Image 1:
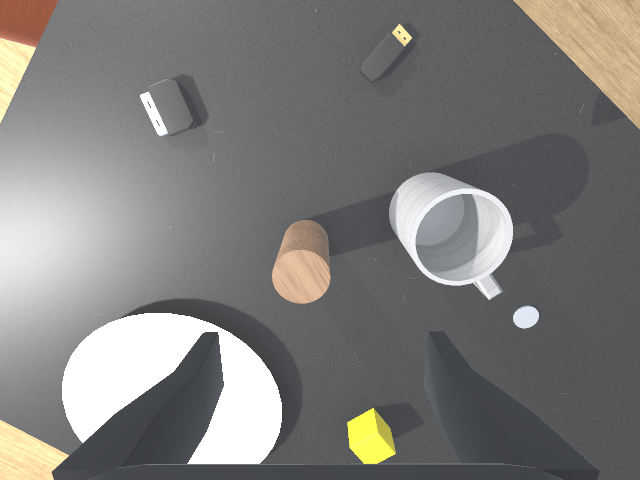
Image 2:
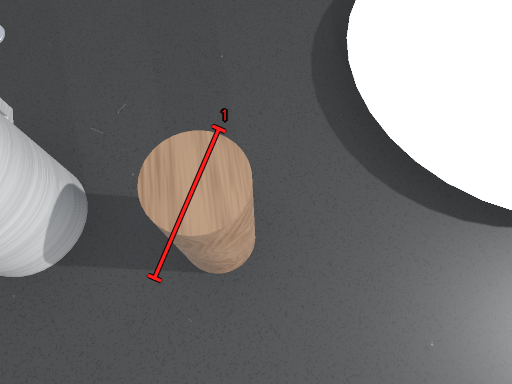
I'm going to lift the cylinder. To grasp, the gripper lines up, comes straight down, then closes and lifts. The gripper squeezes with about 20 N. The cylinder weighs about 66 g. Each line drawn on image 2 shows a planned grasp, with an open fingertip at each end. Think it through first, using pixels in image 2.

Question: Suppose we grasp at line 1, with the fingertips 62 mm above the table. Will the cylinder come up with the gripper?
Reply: Open fingertips: (154, 278) and (218, 128)
Way in: clear.
The fingers overlap it by 20 mm from their tips.
Width at the pads: 40 mm
Once gripped, the pads press on it head-on.
Weight: about 66 g
Center of mass: (209, 214), 6 mm horizontally from the middle of where it's gripped
The pads can hold that.
Answer: Yes
